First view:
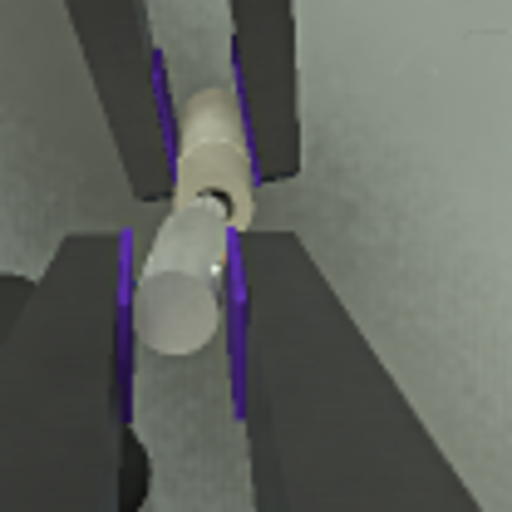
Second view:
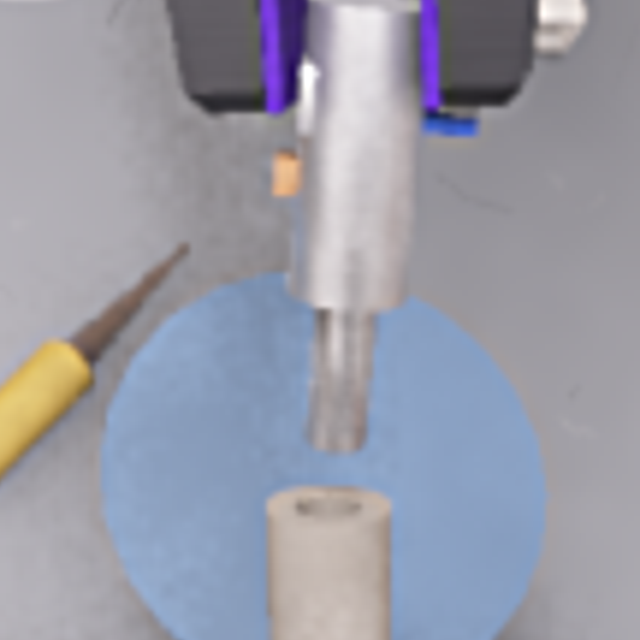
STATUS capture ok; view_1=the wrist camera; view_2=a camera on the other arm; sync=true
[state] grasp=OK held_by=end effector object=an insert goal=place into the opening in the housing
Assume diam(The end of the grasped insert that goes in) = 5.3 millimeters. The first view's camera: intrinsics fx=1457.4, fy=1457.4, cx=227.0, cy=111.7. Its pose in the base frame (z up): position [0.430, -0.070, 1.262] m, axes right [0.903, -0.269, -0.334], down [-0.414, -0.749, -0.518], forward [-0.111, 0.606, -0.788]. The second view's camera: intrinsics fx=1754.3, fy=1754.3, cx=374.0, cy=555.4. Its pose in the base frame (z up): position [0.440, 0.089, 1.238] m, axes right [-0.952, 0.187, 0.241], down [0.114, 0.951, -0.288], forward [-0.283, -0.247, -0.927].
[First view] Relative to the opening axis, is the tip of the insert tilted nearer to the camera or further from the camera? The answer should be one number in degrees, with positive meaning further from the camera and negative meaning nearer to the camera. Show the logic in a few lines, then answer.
If it were straight, the insert would be seen about 20° from end-on
It's seen about 19° from end-on
Its back end leans 20 - 19 = 1° nearer to the camera, so its tip points further from the camera
Answer: +1
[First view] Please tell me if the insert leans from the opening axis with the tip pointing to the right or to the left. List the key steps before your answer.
Tip at (206, 213)
30 mm back along its center line: (181, 291)
If it were straight, that would be at (204, 299)
The difference has a component of 23.6 px to the left
At about 8.59 px/mm, that's 23.6 / 8.59 = 2.7 mm
Its back end leans asin(2.7 / 30) = 5° that way, so its tip points to the right
Answer: Right
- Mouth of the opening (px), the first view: (213, 208)
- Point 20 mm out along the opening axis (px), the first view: (213, 260)
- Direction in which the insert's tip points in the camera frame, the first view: [0.09, -0.24, 0.97]
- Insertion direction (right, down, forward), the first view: [-0.01, -0.27, 0.96]
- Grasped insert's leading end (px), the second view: (335, 442)
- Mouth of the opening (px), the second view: (328, 506)
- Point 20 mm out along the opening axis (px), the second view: (326, 284)
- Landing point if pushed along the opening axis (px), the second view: (335, 512)
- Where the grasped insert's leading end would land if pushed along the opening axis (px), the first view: (206, 197)
